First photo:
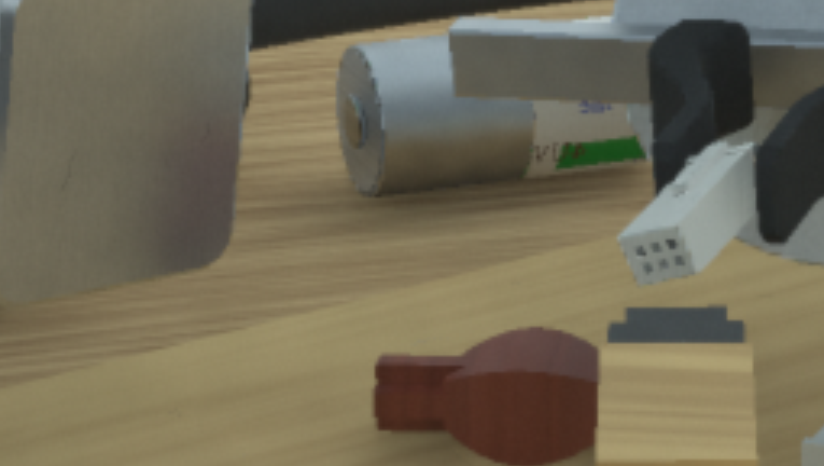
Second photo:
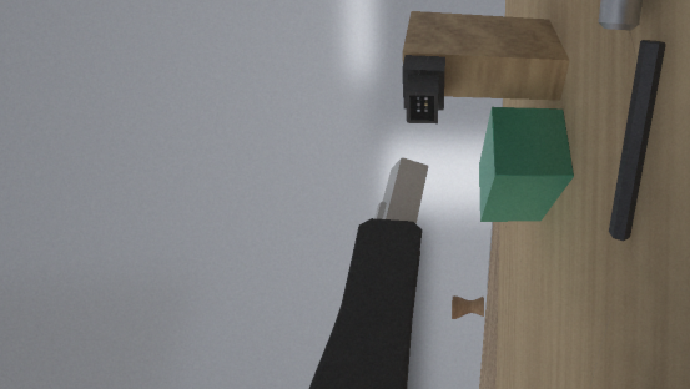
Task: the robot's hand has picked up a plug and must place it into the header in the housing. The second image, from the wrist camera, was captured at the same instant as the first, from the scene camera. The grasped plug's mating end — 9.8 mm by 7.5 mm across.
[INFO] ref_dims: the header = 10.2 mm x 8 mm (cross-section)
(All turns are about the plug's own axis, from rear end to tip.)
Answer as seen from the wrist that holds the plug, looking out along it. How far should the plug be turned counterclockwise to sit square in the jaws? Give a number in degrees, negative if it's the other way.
19
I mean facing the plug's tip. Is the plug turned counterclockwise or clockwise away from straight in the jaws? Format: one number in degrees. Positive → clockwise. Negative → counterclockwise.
-19
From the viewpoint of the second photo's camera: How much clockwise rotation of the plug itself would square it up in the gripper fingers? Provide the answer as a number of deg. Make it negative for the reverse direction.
-19
